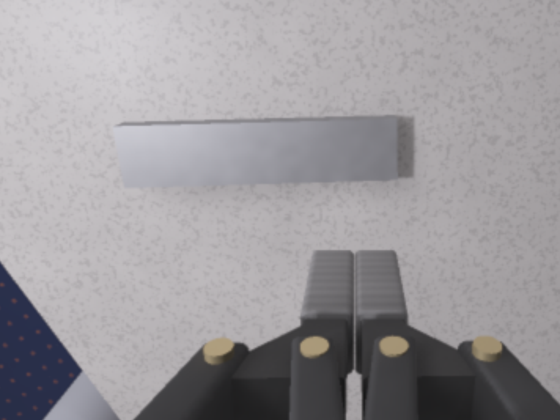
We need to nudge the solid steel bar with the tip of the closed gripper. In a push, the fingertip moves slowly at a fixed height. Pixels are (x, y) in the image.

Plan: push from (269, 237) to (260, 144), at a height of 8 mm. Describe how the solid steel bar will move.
It slides along with almost no turn.
